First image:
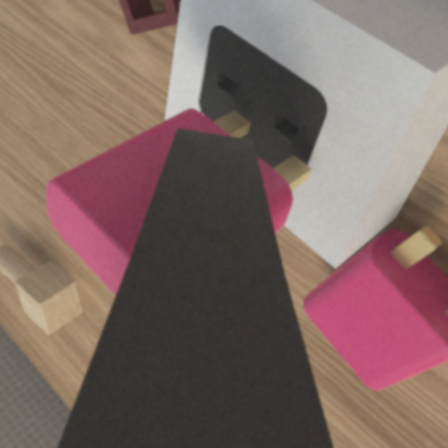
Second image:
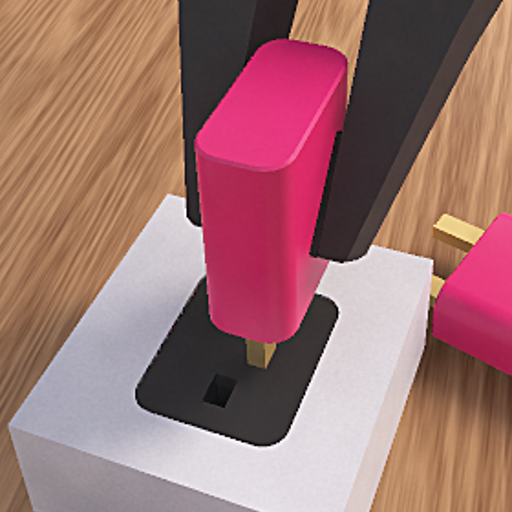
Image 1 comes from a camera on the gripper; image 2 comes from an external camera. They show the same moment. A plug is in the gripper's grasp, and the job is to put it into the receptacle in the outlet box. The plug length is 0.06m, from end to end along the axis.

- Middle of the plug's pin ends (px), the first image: (271, 143)
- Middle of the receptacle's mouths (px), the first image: (255, 105)
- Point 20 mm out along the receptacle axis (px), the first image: (204, 134)
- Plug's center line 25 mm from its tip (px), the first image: (206, 183)
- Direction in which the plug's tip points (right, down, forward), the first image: [0.74, -0.42, 0.53]
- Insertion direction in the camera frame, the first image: [0.74, -0.42, 0.53]
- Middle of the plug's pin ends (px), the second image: (280, 318)
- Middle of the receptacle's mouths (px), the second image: (240, 350)
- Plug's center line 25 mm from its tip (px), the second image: (278, 235)
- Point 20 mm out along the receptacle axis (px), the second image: (236, 285)
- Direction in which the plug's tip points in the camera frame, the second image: [0.02, 0.80, 0.60]
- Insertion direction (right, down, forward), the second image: [0.02, 0.80, 0.60]
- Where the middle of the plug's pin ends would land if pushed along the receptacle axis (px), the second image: (281, 325)
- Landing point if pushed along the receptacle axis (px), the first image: (276, 139)
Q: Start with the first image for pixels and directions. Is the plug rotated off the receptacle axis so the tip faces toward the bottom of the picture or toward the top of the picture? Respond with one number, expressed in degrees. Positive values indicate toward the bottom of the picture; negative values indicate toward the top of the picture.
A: 0
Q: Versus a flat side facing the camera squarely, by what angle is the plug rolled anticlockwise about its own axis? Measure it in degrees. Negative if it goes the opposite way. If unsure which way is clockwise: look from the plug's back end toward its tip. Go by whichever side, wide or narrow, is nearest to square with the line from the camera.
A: 30
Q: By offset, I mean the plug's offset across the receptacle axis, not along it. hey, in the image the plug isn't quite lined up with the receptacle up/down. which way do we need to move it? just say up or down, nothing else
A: up
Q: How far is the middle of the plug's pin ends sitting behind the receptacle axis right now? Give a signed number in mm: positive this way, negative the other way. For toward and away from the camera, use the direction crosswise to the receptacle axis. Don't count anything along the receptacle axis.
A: -0.3
